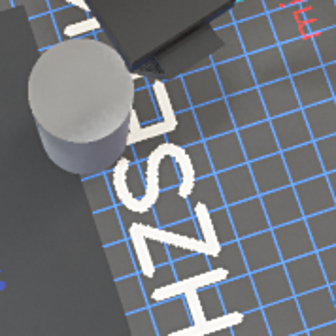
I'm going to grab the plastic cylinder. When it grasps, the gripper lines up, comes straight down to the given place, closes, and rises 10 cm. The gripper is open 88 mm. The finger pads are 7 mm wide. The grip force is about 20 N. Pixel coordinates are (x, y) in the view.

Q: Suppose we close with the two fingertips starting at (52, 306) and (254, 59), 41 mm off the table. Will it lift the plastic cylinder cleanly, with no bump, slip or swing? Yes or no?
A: No
